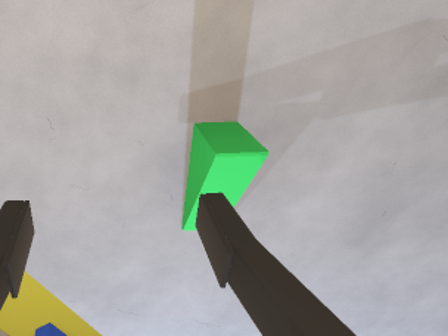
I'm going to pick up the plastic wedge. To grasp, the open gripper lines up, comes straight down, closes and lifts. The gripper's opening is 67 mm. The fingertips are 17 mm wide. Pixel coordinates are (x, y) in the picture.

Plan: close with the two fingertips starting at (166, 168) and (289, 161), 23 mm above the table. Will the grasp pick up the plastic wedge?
Yes.
